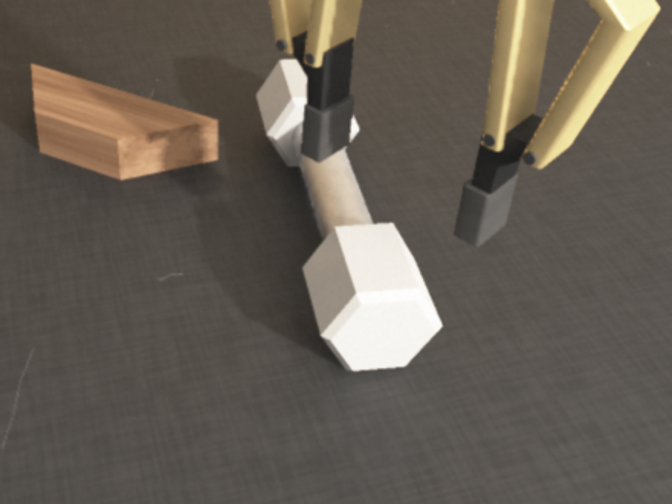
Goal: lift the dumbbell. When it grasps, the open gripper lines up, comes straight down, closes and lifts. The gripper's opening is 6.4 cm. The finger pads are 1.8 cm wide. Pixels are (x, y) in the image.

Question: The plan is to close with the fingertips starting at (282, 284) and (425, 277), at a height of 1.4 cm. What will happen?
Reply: It swings in the fingers, since they grip too far from its center of mass.
